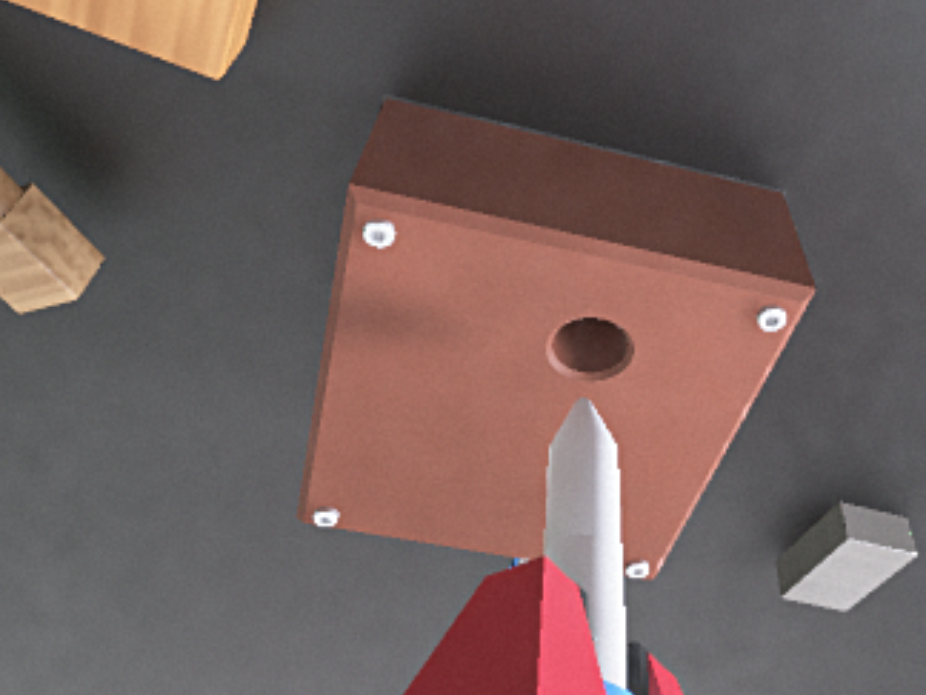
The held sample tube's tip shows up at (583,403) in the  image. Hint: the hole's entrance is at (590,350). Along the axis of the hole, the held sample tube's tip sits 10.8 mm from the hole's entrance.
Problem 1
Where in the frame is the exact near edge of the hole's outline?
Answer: (590,321)
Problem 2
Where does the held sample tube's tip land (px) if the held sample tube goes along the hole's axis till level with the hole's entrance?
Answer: (583,348)
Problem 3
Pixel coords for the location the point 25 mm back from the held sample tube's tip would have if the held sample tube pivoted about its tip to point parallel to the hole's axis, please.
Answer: (582,569)
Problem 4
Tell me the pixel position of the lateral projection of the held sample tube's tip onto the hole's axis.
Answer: (590,405)
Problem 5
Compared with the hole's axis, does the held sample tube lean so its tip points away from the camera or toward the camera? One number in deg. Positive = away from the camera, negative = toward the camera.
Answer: 0
